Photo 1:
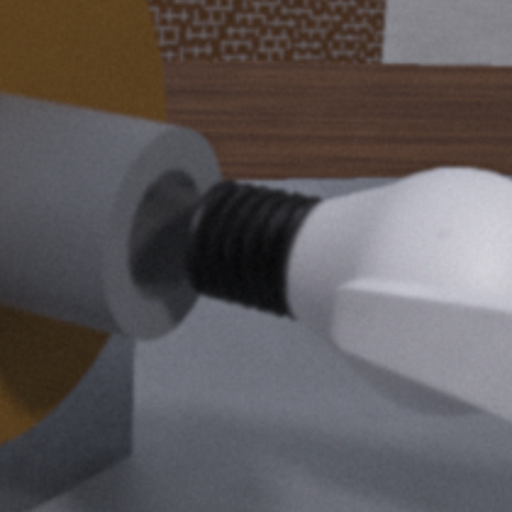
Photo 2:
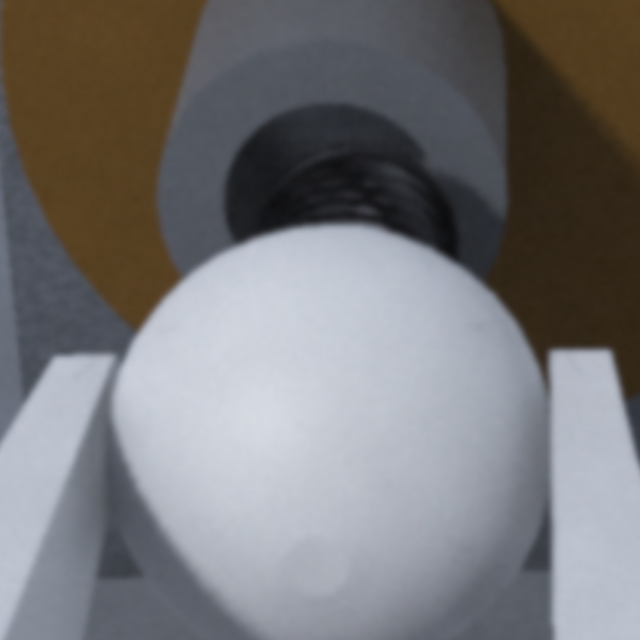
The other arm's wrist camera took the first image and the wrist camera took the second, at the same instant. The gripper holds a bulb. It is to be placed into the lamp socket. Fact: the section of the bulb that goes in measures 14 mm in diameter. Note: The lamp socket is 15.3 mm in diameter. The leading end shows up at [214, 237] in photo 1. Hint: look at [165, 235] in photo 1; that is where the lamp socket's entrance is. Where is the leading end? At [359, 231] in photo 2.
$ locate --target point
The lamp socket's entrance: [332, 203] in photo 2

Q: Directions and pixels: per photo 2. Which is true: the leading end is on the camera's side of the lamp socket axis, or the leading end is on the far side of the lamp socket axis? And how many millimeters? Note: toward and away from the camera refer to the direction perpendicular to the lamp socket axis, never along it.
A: 1 mm to the camera's side
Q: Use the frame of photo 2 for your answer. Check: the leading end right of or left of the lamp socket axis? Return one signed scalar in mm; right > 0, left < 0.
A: +2
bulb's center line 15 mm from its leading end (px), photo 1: [328, 264]
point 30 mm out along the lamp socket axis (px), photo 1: [398, 288]
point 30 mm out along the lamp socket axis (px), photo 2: [306, 406]
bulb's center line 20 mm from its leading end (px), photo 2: [341, 367]
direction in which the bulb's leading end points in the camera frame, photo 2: [0.00, -0.42, 0.91]
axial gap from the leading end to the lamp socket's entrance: 5 mm
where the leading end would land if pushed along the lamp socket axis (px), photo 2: [363, 199]
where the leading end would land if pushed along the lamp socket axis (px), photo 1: [176, 229]
